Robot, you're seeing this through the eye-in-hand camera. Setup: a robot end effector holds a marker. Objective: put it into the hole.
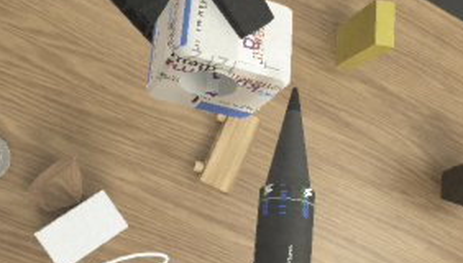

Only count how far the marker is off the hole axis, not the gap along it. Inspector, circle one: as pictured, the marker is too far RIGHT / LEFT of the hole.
Right
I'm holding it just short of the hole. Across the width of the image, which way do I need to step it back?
To the left.
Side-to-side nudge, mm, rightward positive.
-27 mm
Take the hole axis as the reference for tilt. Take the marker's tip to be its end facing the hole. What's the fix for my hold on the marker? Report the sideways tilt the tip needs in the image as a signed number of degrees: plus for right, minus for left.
-2°
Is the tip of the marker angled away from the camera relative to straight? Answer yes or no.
no
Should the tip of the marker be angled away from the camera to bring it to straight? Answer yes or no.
yes
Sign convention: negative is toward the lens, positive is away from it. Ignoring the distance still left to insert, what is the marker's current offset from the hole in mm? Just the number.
-16
